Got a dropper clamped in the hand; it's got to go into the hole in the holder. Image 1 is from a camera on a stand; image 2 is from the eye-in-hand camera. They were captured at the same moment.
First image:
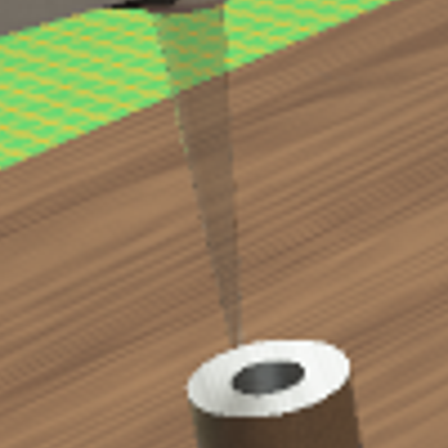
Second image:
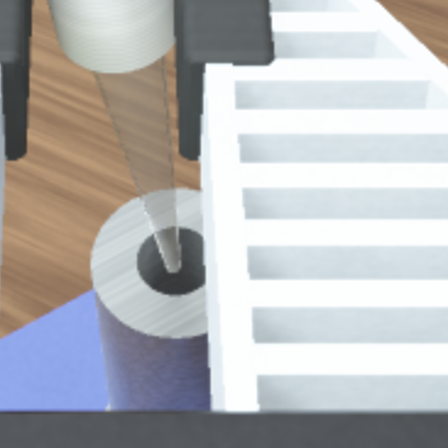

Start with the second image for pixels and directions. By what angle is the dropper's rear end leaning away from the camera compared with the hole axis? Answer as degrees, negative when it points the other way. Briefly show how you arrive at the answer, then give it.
Lower end at x=173, y=266
30 mm back along its center line: x=126, y=54
If it were straight, that would be at x=156, y=51
The difference has a component of 0.2 px towards the camera
At about 10.1 px/mm, that's 0.2 / 10.1 = 0.0 mm
Its rear end leans asin(0.0 / 30) = 0° that way
Answer: 0
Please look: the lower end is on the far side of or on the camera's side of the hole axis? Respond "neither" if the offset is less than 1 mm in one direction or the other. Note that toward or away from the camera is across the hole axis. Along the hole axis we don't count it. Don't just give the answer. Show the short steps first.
The second image: lower end at x=173, y=266, hole at x=175, y=260
The first image: lower end at x=237, y=345, hole at x=268, y=377
Let g be the gap along the axis, d the offset away from the second image's camera, and s the offset to the right in the second image
s ≈ -0.2 mm
In the second image it looks -0.5 mm out along the axis: 0.54 g + 0.84 d = -0.5
In the first image it looks 3.5 mm out along the axis: 0.89 g - 0.17 d - 0.41 s = 3.5
Solving: g = 3.3 mm, d = -2.7 mm
Answer: camera's side
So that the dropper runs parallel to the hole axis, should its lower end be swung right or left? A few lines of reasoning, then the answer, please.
Lower end at x=173, y=266
30 mm back along its center line: x=126, y=54
If it were straight, that would be at x=156, y=51
The difference has a component of 29.6 px left
At about 12.87 px/mm, that's 29.6 / 12.87 = 2.3 mm
Its rear end leans asin(2.3 / 30) = 4° that way, so its lower end points right
Answer: left
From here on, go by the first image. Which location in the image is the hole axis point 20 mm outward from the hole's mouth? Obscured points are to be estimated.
x=234, y=182
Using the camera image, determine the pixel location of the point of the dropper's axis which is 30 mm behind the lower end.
x=191, y=35
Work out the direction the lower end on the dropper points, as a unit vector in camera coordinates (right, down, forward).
[0.12, 0.90, 0.42]
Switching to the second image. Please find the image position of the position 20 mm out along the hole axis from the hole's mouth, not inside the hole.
x=165, y=127
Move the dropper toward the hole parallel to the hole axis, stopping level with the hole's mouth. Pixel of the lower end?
x=175, y=286
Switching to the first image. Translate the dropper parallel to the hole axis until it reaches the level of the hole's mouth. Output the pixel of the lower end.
x=242, y=375
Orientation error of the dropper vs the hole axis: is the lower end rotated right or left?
left
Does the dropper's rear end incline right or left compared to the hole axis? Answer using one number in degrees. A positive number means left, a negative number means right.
-2
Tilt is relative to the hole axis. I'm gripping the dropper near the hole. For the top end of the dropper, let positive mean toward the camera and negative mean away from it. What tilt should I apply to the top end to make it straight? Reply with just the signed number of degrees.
4
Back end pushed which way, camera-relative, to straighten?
Toward the camera.
